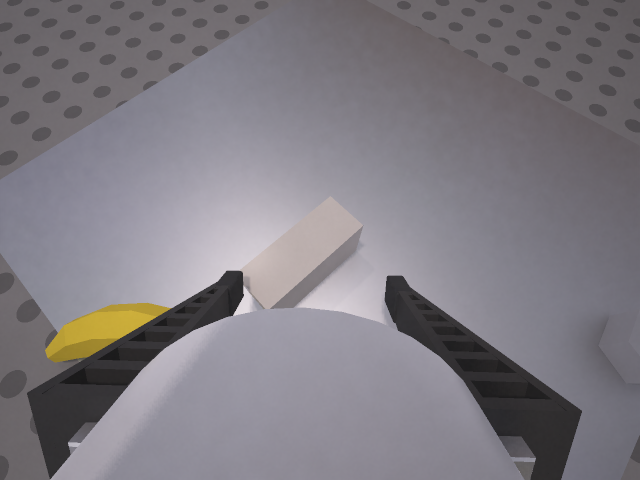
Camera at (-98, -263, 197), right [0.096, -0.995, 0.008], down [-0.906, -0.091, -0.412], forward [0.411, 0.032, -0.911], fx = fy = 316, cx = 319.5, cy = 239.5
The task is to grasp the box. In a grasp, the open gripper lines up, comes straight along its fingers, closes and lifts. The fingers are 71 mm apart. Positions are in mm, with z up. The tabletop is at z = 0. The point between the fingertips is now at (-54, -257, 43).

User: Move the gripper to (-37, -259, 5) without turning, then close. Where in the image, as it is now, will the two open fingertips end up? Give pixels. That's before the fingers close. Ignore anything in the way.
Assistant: (263, 274) and (376, 278)

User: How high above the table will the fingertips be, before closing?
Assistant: 5 mm

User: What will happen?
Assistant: A finger hits the box on the way in.

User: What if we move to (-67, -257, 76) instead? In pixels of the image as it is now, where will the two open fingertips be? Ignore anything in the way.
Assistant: (219, 291) and (401, 297)

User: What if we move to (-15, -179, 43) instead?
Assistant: (119, 203) and (246, 206)
